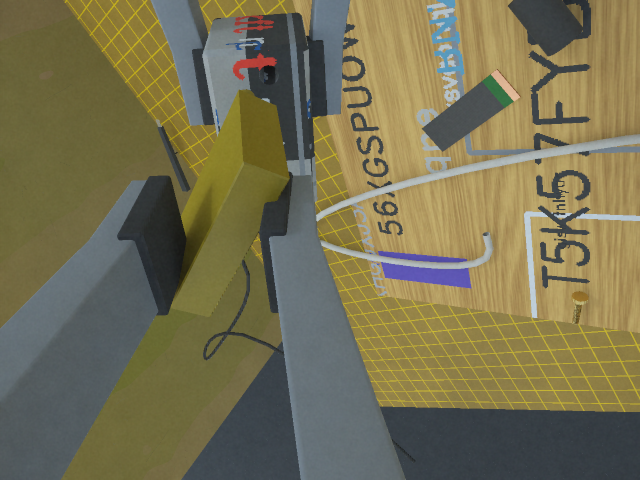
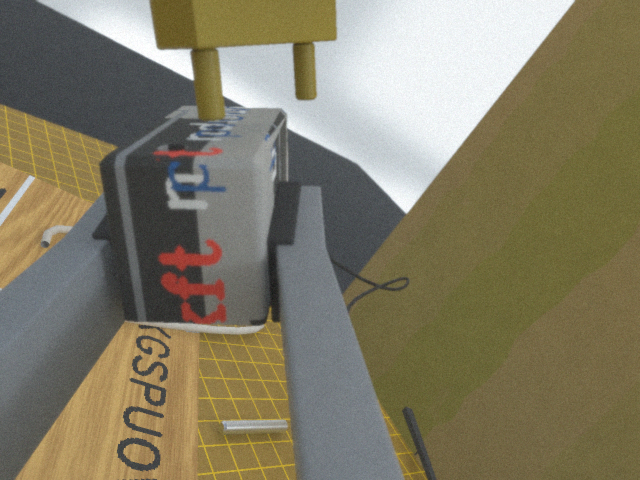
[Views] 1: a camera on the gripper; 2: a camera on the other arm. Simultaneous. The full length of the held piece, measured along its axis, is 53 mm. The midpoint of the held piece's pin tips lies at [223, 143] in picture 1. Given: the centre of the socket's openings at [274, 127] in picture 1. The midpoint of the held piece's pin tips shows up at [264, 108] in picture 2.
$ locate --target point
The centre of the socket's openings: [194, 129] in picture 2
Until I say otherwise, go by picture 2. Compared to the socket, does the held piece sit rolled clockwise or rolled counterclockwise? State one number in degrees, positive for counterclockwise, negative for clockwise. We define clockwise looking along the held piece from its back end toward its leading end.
-31.0
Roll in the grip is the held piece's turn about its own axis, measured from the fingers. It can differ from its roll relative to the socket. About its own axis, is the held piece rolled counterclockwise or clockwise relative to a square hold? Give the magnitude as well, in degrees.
31.4° clockwise
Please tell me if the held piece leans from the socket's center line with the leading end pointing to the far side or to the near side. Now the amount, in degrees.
3.5° to the near side
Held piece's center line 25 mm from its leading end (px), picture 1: [224, 186]
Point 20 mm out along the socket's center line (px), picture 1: [275, 156]
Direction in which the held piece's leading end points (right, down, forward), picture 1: [-0.15, -0.64, 0.76]
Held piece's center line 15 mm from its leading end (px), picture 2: [259, 41]
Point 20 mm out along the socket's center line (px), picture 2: [187, 41]
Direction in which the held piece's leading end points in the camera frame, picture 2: [0.04, 0.93, 0.37]
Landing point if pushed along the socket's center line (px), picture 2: [265, 129]
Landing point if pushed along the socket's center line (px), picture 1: [224, 136]
